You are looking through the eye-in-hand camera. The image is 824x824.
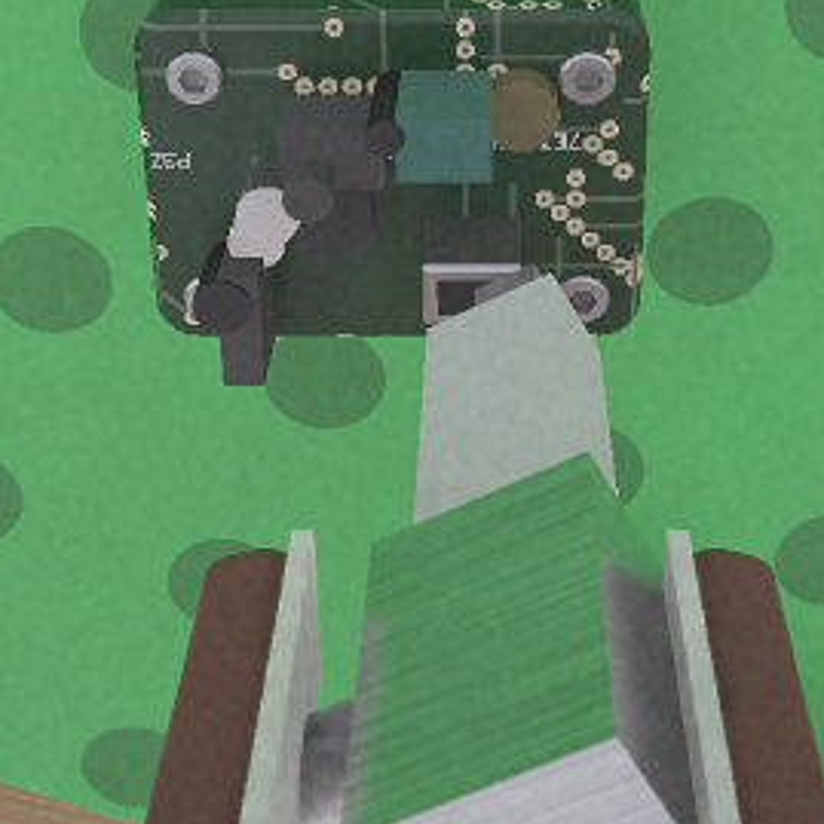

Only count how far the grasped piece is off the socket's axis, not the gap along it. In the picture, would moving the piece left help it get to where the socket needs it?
Yes

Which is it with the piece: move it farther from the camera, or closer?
Move it farther from the camera, 1.0 mm.

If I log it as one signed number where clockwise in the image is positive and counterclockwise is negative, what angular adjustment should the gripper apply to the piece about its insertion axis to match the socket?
28°

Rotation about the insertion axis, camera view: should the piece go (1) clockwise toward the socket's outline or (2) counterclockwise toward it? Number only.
1

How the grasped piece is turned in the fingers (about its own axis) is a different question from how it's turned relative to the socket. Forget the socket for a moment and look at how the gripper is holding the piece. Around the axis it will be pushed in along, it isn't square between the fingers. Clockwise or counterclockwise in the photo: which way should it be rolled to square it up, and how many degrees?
clockwise, 28 degrees

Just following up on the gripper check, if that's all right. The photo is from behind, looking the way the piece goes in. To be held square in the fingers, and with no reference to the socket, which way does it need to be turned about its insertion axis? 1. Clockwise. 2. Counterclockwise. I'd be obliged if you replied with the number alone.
1

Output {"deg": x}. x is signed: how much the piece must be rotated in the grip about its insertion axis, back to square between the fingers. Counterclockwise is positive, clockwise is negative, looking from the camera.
{"deg": -28}
